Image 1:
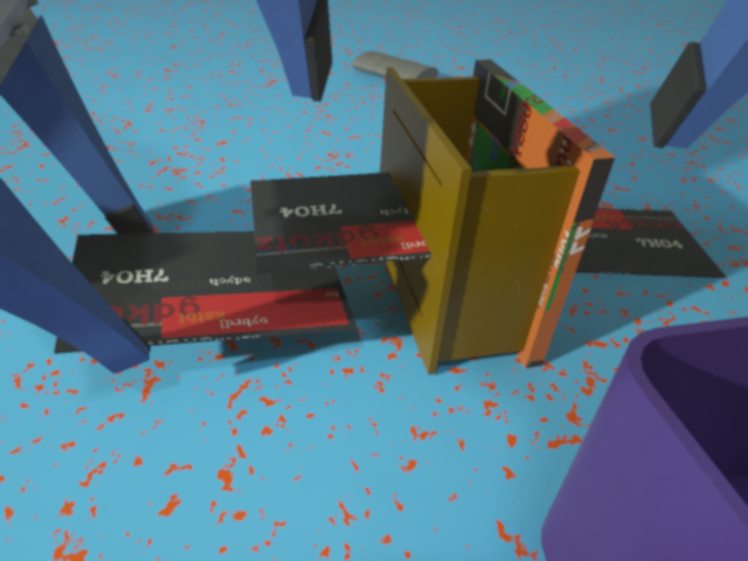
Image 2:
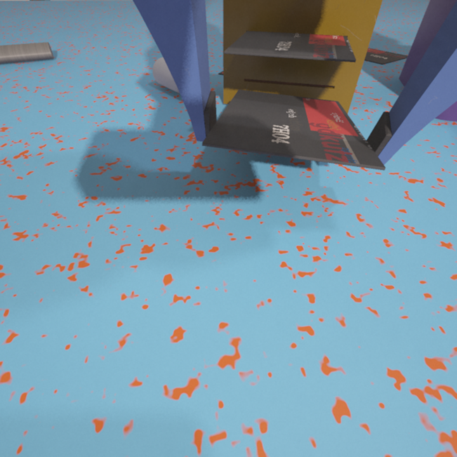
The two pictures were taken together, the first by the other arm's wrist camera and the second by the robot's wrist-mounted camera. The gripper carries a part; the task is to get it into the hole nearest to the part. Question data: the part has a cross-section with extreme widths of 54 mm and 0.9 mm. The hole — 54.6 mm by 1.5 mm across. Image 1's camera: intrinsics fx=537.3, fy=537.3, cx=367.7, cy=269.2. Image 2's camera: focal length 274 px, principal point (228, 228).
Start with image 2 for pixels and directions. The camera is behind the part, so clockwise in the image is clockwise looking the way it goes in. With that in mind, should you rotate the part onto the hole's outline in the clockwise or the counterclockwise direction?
Rotate it in the counterclockwise direction.
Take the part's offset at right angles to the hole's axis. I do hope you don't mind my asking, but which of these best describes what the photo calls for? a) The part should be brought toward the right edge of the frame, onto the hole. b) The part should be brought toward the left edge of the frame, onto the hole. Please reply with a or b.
b
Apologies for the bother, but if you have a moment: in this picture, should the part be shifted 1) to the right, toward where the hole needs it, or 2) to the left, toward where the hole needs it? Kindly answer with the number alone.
2
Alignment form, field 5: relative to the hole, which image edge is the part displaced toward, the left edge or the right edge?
Right edge
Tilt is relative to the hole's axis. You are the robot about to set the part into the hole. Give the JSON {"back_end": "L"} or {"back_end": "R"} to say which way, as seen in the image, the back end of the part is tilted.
{"back_end": "R"}
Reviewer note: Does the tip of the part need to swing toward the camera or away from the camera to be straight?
The tip needs to swing 7° toward the camera.
